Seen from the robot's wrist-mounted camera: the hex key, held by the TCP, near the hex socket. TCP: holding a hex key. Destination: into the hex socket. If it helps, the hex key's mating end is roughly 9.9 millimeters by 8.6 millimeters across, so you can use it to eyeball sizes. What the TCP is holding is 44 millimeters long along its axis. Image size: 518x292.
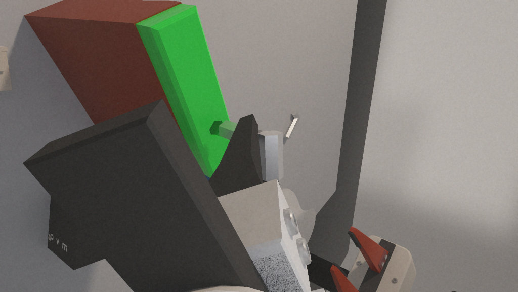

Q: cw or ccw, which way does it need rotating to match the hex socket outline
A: ccw
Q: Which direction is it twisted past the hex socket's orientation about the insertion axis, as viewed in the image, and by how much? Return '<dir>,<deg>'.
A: clockwise,23
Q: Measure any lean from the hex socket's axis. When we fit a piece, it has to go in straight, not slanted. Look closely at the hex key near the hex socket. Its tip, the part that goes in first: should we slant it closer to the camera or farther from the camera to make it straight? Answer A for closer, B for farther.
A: A
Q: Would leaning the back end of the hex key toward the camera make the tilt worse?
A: Yes
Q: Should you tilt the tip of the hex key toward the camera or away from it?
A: toward
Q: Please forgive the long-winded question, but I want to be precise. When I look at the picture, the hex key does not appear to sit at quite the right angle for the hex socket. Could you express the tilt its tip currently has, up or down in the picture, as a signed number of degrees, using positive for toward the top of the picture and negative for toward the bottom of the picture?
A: -2°
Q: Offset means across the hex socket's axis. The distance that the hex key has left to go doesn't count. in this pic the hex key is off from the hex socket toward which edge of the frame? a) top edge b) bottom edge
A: a
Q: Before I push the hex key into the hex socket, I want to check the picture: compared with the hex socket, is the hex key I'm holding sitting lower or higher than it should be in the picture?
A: higher
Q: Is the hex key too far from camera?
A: No
